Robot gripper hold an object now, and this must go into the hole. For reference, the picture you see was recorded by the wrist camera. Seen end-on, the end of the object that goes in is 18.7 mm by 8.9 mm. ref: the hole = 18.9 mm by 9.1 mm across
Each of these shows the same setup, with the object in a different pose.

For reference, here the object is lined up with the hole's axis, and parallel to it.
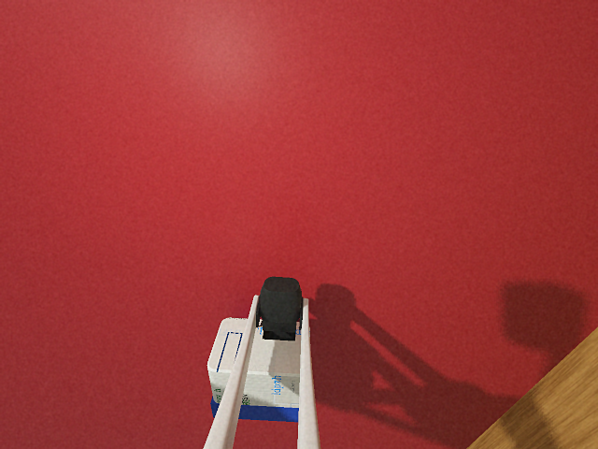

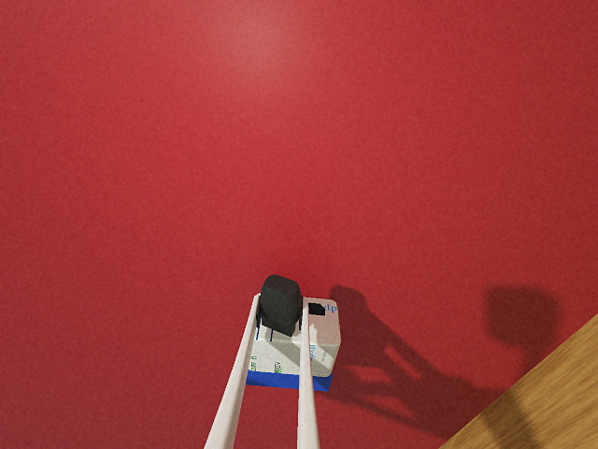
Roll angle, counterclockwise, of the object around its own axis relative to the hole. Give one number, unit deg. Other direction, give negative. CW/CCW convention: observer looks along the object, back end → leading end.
-21

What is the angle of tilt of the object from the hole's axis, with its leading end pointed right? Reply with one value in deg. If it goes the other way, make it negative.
3

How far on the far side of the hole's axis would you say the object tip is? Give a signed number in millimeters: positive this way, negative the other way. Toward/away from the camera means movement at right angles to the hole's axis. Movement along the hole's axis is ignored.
-17
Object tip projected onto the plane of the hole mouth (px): [279, 327]

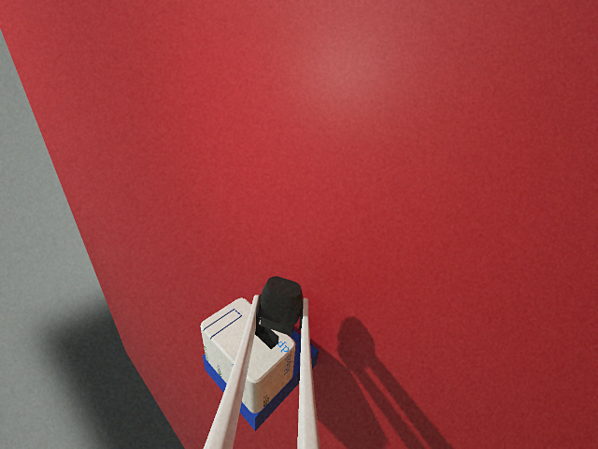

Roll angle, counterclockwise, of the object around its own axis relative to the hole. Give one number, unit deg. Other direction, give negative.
26

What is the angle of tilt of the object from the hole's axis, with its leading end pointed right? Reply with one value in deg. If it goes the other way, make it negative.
-4

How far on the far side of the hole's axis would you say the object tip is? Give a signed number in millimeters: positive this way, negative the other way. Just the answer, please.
-3
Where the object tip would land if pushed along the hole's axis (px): [277, 338]
